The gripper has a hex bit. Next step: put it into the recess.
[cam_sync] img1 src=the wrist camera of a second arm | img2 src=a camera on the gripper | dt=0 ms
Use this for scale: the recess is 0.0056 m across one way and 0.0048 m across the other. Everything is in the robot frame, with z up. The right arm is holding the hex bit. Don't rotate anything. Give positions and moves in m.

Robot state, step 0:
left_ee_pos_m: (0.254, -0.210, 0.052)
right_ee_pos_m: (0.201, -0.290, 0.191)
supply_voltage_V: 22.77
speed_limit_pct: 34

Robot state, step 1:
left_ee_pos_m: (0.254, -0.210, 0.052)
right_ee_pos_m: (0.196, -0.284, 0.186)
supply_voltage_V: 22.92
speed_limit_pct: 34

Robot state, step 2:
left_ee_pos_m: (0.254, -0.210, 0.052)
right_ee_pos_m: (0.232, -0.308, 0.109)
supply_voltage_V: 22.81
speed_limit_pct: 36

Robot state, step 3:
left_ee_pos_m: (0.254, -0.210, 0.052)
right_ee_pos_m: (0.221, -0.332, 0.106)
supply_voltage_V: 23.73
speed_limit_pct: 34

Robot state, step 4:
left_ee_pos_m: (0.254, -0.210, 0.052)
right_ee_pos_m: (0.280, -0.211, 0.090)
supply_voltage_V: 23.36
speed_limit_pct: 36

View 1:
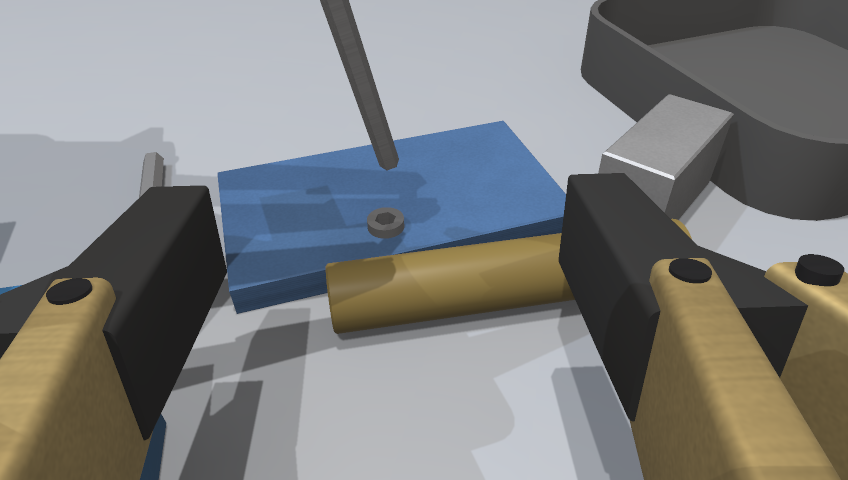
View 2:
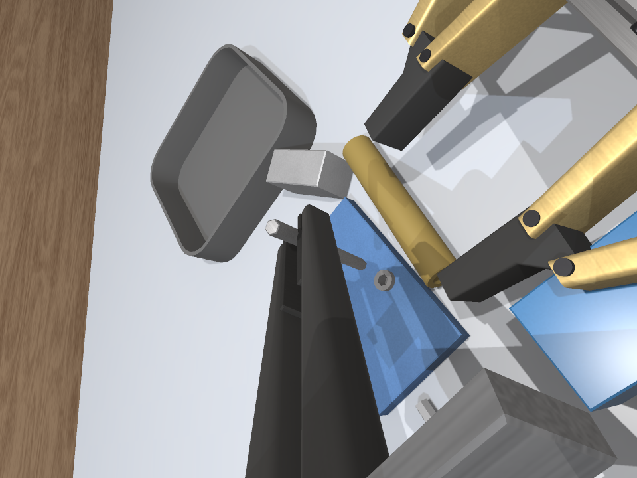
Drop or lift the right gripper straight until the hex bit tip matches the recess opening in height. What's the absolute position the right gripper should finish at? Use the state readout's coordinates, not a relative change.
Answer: (0.280, -0.211, 0.071)
